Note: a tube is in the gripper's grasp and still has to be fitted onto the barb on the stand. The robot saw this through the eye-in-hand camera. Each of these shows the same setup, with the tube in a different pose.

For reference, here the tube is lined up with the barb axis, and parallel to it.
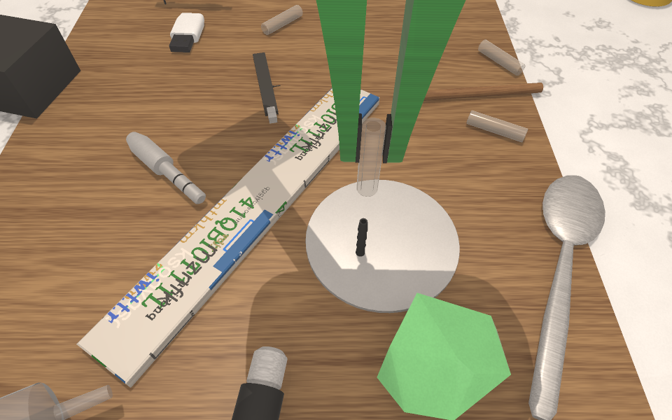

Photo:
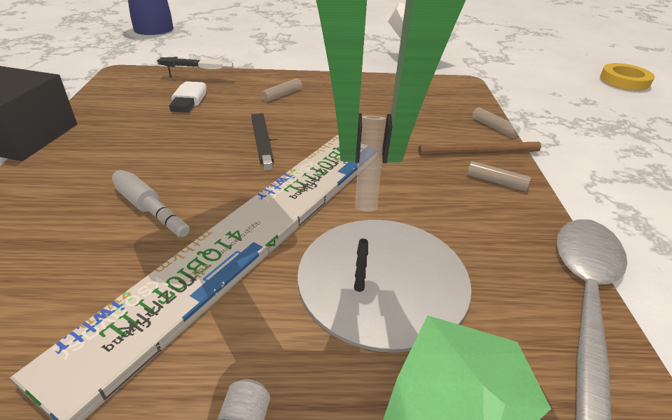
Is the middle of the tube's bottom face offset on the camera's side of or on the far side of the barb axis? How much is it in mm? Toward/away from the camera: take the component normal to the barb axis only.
3 mm to the far side

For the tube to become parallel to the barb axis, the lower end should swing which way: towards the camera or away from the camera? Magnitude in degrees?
18.7° away
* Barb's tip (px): (363, 241)
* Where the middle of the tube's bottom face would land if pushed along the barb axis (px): (363, 236)
